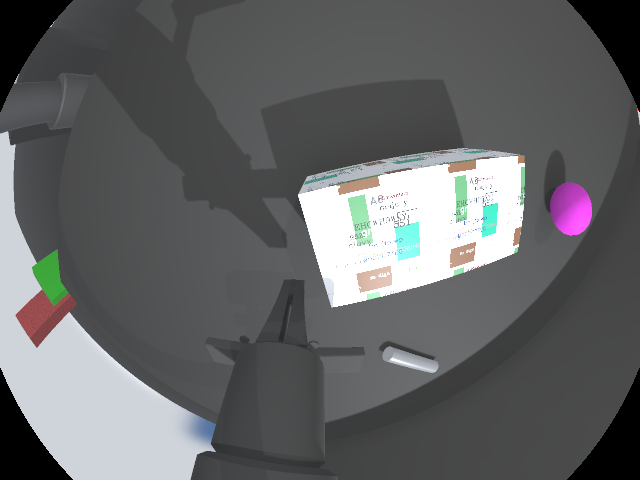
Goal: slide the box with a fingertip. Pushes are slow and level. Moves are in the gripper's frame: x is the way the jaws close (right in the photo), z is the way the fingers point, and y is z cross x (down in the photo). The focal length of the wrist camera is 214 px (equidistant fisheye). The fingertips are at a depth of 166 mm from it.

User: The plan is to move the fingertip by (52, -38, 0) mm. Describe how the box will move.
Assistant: It slides along with almost no turn.
